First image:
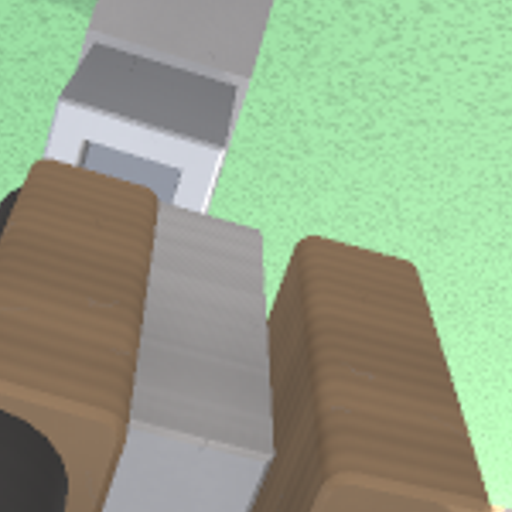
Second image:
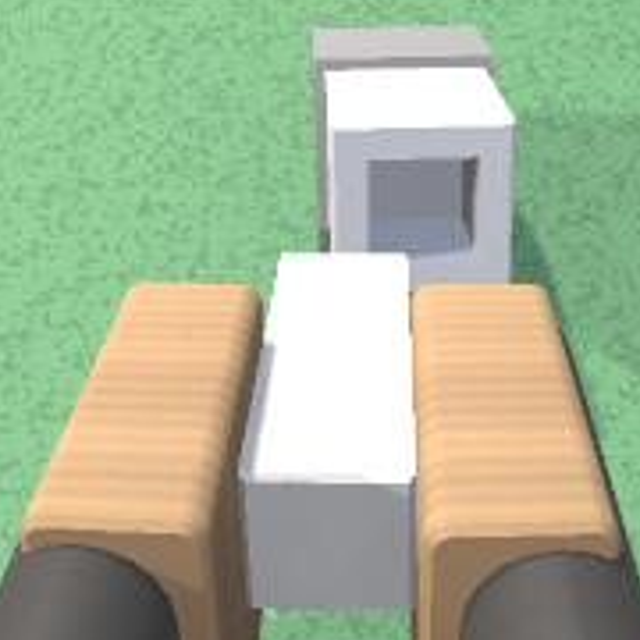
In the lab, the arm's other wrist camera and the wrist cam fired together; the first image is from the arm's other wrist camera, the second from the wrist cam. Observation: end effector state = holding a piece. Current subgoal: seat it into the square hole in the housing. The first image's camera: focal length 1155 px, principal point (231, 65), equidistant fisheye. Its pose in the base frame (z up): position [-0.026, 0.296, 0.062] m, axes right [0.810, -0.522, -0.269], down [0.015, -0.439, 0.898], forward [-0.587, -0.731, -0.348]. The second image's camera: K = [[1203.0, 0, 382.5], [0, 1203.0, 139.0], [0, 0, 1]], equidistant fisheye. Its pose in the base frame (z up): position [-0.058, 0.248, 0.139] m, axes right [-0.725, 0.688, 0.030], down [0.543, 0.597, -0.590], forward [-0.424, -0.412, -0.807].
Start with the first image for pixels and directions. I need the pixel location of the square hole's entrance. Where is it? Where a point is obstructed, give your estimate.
(118, 200)

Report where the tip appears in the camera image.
(188, 262)

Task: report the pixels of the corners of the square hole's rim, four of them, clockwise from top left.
(82, 138), (182, 169), (154, 259), (57, 229)

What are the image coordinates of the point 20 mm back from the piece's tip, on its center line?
(180, 373)

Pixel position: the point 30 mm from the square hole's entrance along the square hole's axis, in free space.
(66, 332)

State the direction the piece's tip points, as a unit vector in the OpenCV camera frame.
[0.00, -0.29, 0.96]

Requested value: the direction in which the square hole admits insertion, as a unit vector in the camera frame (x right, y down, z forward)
[0.06, -0.27, 0.96]

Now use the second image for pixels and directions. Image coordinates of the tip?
(344, 307)

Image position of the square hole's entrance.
(423, 211)

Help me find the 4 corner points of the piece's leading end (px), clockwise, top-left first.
(286, 255), (401, 256), (400, 357), (290, 357)

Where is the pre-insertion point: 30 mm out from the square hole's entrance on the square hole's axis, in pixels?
(459, 343)

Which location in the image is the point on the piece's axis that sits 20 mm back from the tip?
(336, 418)

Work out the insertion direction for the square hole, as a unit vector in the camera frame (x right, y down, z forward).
[-0.06, -0.29, 0.95]

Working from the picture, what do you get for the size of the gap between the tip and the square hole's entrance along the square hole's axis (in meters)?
0.0159

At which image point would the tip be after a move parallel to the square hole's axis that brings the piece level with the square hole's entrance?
(339, 242)

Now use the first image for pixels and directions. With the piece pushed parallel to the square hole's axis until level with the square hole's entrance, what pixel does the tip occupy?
(202, 198)

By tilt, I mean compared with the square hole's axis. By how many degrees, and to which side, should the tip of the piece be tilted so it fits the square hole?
3.6° to the right

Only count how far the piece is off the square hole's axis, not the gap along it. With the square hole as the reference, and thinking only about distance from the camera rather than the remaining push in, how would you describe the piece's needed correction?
Further from the camera

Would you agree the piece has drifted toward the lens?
Yes

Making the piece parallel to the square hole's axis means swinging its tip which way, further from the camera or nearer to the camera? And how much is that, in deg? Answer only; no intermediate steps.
0.1 degrees further
